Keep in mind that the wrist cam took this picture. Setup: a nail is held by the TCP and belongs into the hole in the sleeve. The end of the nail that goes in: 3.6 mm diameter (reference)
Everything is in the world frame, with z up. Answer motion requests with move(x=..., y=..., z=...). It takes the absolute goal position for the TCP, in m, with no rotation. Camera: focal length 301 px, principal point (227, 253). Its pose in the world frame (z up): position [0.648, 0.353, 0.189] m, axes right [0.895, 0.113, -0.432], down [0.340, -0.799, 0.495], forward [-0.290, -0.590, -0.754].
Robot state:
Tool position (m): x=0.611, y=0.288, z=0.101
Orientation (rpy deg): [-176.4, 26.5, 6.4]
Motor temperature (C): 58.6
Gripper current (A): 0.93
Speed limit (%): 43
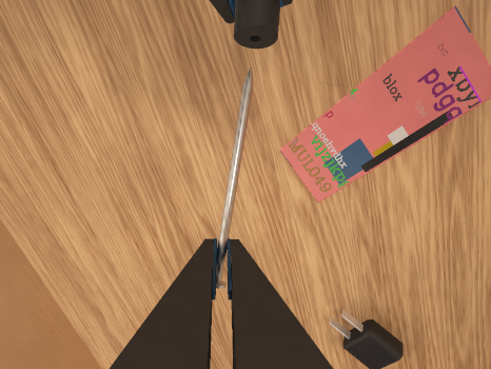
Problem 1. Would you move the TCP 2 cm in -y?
move(x=0.611, y=0.268, z=0.101)
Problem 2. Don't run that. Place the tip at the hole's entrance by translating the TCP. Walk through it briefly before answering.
Now at x=0.611, y=0.288, z=0.101
Move by x=-0.003, y=0.008, z=-0.007
x: 0.611 - 0.003 = 0.608
y: 0.288 + 0.008 = 0.296
z: 0.101 - 0.007 = 0.094
=> move(x=0.608, y=0.296, z=0.094)
